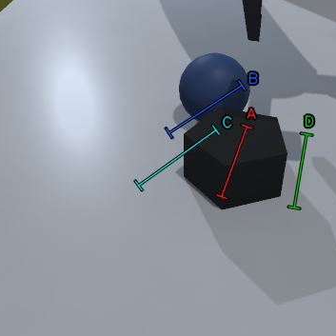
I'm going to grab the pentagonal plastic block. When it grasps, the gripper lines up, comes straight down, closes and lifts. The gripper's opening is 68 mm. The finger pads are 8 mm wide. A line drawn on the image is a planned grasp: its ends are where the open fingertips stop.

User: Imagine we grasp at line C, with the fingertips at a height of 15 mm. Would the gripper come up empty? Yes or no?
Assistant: Yes
